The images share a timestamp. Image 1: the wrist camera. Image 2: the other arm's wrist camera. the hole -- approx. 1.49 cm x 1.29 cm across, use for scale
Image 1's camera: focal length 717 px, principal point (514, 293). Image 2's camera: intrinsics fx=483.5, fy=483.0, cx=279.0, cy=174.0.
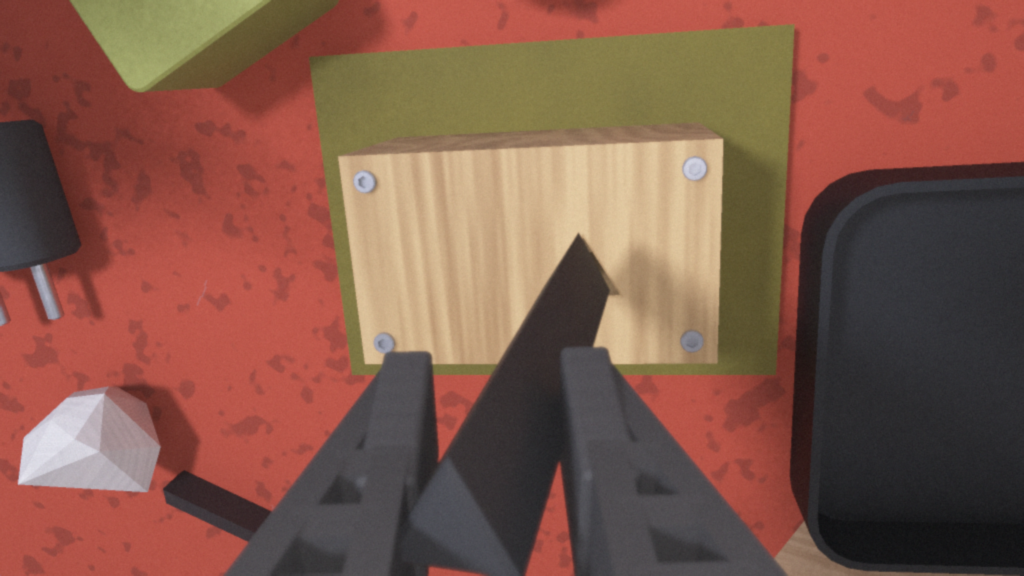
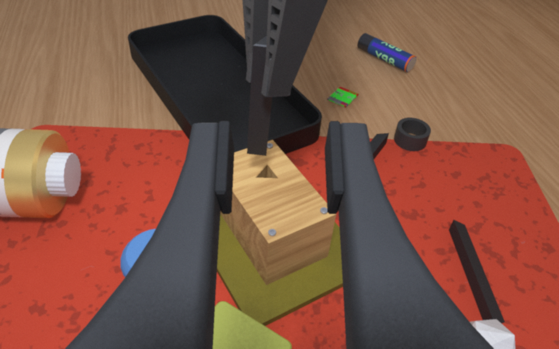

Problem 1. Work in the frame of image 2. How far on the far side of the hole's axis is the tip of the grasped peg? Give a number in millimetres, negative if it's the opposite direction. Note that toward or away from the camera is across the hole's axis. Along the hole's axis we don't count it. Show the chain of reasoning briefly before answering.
Image 2: leading end at (257, 151), hole at (267, 172)
Image 1: leading end at (577, 268), hole at (584, 277)
Let g be the gap along the axis, d the offset away from image 2's camera, and s the offset to the right in image 2
s ≈ -7.0 mm
In image 2 it looks 13.1 mm out along the axis: 0.72 g + 0.7 d + 0.01 s = 13.1
In image 1 it looks -1.4 mm across the axis (right is positive): 0.94 d - 0.34 s = -1.4
Solving: g = 22.2 mm, d = -4.0 mm
So: -4.0
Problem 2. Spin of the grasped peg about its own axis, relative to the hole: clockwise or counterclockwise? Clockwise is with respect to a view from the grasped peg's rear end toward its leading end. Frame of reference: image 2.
clockwise
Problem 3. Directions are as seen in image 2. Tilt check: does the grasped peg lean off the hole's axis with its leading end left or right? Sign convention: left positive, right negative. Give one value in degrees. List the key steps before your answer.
Leading end at (257, 151)
50 mm back along its center line: (262, 88)
If it were straight, that would be at (258, 84)
The difference has a component of 3.7 px right
At about 1.81 px/mm, that's 3.7 / 1.81 = 2.0 mm
Its rear end leans asin(2.0 / 50) = 2° that way, so its leading end points left
So: 2
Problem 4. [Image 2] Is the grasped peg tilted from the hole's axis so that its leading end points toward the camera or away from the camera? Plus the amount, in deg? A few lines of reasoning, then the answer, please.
If it were straight, the grasped peg would be seen about 48° from end-on
It's seen about 45° from end-on
Its rear end leans 48 - 45 = 3° toward the camera, so its leading end points away from the camera
So: away, 3°
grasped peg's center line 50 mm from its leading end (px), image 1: (522, 383)
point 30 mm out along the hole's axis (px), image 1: (577, 324)
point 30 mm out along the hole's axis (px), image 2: (268, 138)
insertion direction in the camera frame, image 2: [-0.05, 0.72, 0.70]
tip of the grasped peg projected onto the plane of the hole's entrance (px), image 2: (256, 176)
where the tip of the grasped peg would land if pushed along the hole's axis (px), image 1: (583, 240)
